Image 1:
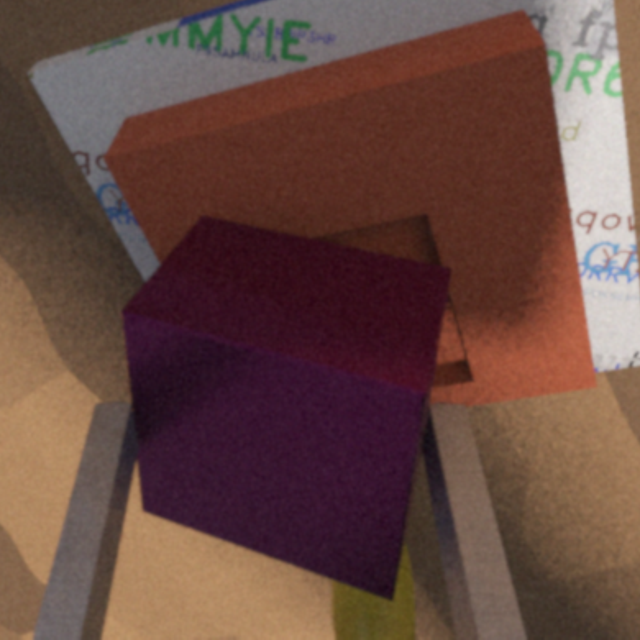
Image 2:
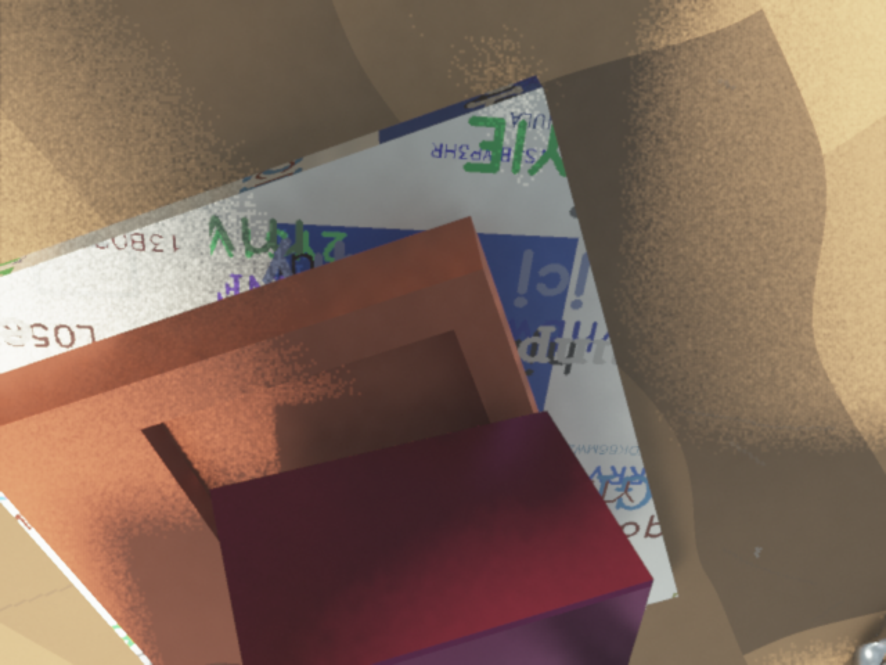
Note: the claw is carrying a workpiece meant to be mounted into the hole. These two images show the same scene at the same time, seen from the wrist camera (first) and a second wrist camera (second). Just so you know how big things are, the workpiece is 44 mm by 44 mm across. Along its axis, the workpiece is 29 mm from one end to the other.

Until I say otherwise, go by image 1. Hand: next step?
Tilt the workpiece's tail end 14.9° to the right and 5.6° further from the camera, pivoting on its leading end. Twist it 18.7° anticlockwise, as seen from its tail end. Shift the workpiece 0.4 cm to the right and 0.4 cm further from the camera. Then push it straight in.
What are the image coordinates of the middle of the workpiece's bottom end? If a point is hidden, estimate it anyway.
[315, 338]
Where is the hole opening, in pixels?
[339, 325]
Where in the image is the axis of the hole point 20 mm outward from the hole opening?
[339, 411]
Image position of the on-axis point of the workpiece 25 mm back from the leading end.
[268, 444]
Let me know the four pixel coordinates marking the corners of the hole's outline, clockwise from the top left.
[191, 263], [427, 212], [474, 381], [269, 413]
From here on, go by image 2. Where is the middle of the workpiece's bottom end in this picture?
[388, 553]
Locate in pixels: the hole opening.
[355, 495]
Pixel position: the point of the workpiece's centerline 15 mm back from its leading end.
[421, 644]
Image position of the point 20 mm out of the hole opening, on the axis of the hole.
[354, 606]
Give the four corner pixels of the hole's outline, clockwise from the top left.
[139, 429], [453, 329], [540, 551], [277, 624]
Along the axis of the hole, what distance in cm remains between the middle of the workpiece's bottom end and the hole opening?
0.8 cm
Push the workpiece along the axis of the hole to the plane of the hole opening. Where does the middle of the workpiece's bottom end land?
[387, 514]
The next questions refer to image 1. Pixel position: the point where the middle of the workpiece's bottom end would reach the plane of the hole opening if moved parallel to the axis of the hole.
[316, 308]
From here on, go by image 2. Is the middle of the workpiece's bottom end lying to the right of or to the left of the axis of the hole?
Right
